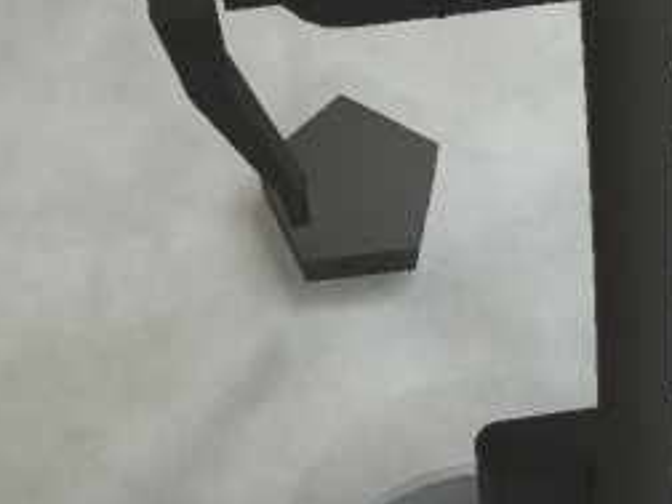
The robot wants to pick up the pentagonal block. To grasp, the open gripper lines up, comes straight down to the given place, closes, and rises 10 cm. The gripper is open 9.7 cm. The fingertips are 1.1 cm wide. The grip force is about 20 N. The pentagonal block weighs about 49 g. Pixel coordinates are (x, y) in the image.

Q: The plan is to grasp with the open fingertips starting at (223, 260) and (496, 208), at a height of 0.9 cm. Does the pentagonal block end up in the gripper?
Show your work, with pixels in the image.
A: Way in: clear.
The fingers overlap it by 1.1 cm from their tips.
Width at the pads: 4.9 cm
Once gripped, the pads press on it about 20° from head-on.
Weight: about 49 g
Center of mass: (351, 193), 1.5 cm horizontally from the middle of where it's gripped
The pads can hold that.
Answer: Yes.
